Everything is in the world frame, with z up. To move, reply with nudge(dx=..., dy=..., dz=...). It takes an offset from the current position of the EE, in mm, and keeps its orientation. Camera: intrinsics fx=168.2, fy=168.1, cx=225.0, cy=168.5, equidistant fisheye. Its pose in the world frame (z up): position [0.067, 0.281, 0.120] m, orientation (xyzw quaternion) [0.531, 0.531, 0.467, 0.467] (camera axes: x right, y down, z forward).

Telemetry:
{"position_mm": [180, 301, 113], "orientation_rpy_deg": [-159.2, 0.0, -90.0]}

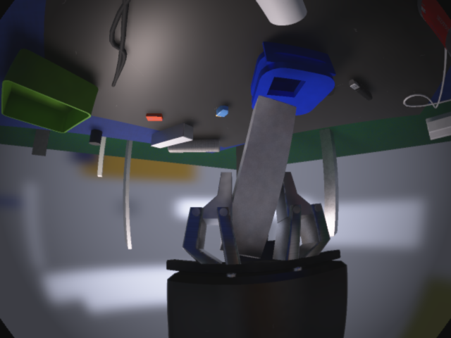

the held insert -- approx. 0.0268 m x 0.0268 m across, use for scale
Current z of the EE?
113

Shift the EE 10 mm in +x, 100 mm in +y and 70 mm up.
nudge(dx=10, dy=100, dz=70)
